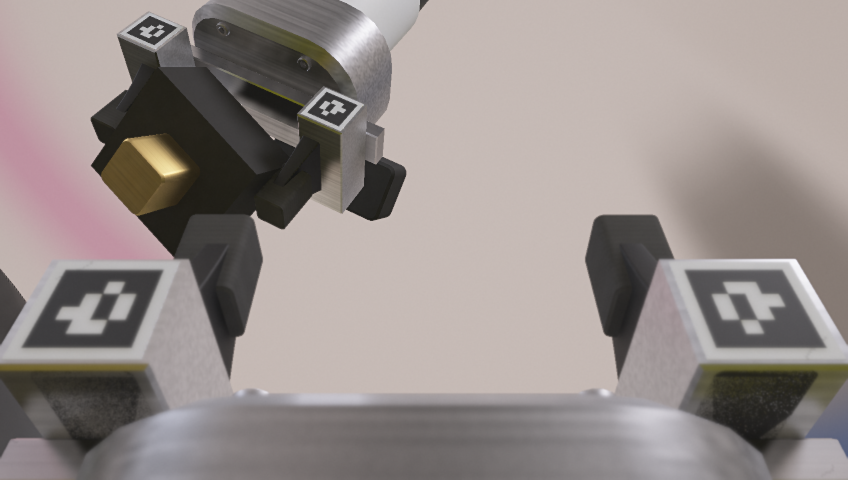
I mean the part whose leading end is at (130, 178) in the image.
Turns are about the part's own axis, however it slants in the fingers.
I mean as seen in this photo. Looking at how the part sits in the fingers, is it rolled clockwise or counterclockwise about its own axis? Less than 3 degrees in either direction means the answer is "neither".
Clockwise

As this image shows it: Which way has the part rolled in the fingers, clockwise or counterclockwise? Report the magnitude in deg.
24 degrees clockwise

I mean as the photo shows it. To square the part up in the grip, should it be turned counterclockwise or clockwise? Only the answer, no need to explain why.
Counterclockwise

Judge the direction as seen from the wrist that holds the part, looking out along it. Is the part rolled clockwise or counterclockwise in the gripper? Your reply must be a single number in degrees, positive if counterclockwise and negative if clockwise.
+24
